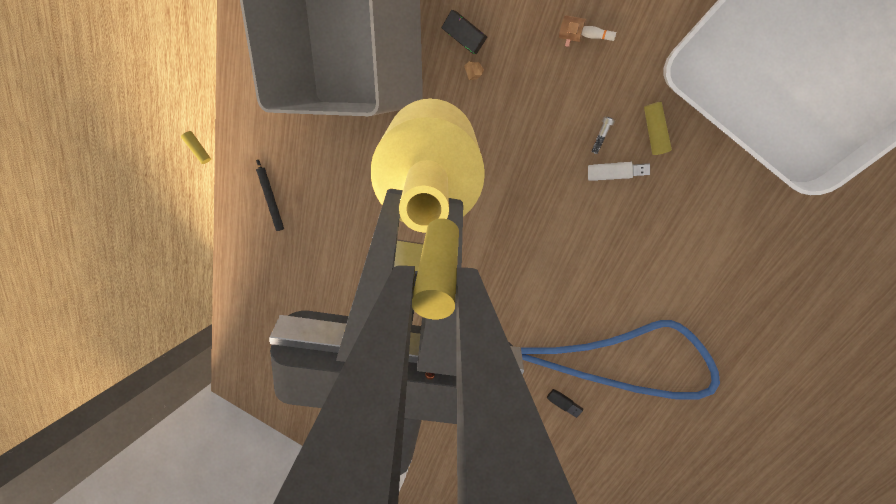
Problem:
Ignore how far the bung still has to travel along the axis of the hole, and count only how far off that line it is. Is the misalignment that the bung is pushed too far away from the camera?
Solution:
Yes
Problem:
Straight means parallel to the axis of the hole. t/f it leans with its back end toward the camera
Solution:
false
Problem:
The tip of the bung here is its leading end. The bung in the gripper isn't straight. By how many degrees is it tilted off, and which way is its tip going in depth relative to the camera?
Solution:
15°, tip toward the camera
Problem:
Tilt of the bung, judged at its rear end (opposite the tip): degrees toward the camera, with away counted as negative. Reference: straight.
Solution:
-15°
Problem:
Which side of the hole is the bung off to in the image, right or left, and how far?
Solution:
Right, 7 mm
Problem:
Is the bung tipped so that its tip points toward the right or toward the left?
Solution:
Its tip points toward the right.
